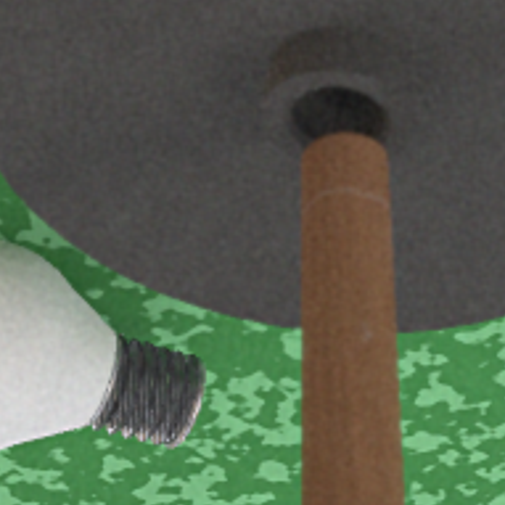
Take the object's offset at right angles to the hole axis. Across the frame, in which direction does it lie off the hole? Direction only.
right
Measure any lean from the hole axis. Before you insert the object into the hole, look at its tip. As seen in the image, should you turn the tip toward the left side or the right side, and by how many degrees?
The right side, 6.3 degrees
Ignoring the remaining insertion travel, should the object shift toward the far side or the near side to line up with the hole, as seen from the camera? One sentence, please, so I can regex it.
It should shift toward the near side.
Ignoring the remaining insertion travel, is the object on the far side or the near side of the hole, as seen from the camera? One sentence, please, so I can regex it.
It is on the far side.
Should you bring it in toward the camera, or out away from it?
In toward the camera
